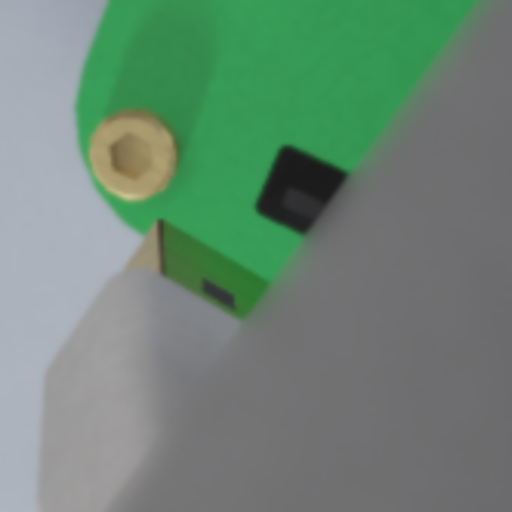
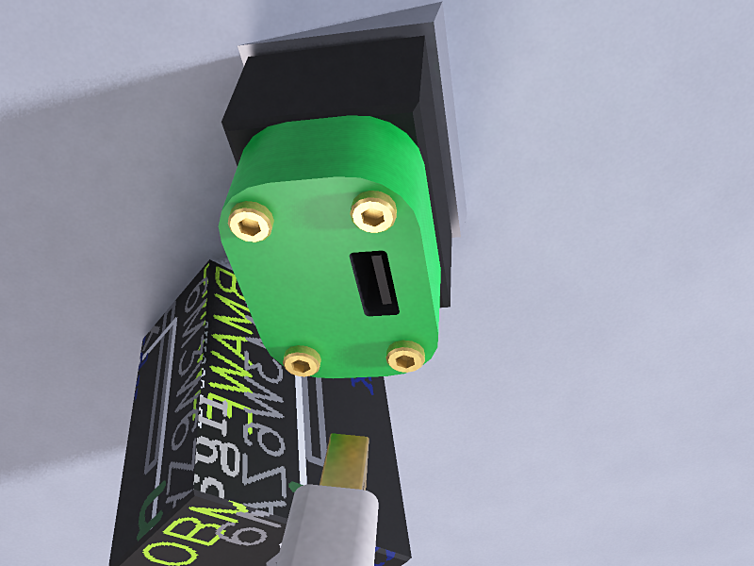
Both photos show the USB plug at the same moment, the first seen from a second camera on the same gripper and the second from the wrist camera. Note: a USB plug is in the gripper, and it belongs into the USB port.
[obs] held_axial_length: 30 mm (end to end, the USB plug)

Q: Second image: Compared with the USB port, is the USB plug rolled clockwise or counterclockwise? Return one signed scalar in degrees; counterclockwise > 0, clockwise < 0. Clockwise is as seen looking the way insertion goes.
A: -11
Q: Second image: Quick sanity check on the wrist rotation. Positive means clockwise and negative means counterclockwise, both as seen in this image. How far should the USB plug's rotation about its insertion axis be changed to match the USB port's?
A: -11°
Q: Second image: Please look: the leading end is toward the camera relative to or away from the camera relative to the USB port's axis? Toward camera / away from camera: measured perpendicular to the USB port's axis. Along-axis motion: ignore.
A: away
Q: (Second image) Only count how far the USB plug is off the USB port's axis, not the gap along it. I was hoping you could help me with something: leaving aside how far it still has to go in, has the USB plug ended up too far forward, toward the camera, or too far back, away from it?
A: back
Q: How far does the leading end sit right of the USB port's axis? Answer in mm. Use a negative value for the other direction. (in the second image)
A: -0.5
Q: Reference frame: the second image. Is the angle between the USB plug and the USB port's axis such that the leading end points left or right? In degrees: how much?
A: right, 2 degrees
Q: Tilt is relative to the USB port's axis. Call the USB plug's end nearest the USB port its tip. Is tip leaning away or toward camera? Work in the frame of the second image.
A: away
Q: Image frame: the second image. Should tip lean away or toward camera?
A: toward
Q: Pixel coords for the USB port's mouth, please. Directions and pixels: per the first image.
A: (354, 217)
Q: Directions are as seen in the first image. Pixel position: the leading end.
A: (232, 304)
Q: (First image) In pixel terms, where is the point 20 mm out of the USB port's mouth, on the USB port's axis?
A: (300, 301)
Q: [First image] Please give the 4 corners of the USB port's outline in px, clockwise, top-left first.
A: (282, 140), (459, 224), (425, 294), (251, 211)
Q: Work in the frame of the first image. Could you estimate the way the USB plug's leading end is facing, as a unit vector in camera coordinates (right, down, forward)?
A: [-0.07, -0.50, 0.86]
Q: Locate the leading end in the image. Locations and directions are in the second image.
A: (347, 474)
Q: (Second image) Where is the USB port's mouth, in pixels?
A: (375, 284)
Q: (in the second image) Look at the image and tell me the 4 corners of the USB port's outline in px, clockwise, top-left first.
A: (348, 252), (386, 250), (400, 314), (365, 316)
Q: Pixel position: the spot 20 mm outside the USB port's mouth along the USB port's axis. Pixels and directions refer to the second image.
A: (361, 398)
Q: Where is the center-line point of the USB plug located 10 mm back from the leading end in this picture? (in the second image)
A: (336, 537)
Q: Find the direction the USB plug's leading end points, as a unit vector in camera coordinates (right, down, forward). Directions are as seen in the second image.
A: [0.08, -0.45, 0.89]
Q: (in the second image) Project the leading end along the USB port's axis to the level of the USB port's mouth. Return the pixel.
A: (369, 299)
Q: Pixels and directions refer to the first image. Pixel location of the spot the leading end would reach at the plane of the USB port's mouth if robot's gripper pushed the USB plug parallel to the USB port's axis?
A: (323, 182)
